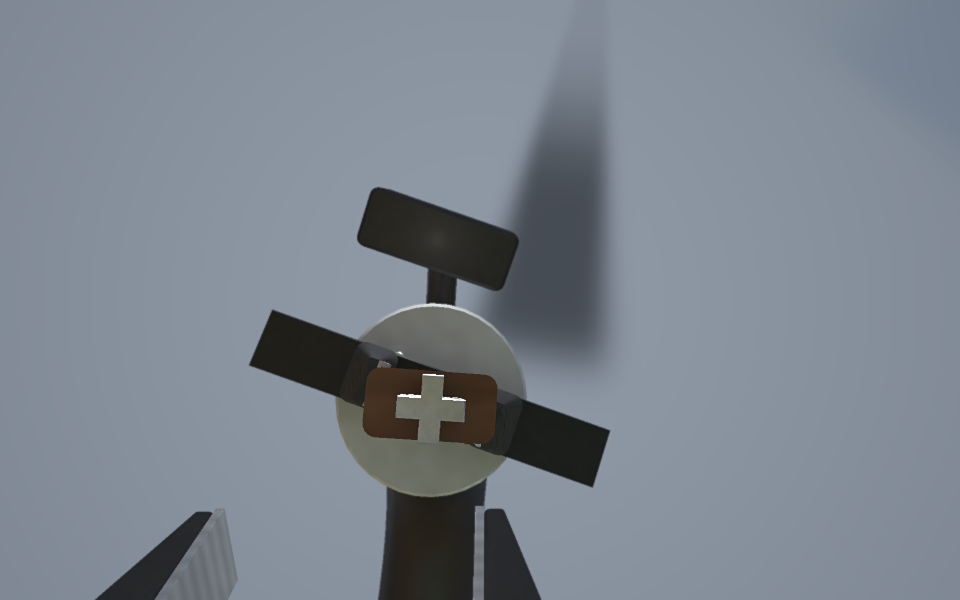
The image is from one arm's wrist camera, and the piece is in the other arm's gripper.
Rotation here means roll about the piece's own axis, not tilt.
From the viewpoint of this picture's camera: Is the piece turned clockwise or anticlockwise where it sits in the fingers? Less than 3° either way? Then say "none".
Anticlockwise
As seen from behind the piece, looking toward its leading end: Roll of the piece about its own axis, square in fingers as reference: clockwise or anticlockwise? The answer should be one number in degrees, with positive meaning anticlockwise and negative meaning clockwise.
-15.5
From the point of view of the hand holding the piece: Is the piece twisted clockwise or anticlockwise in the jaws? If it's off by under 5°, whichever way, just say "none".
Clockwise
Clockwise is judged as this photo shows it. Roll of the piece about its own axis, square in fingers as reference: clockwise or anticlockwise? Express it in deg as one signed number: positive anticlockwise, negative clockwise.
15.5
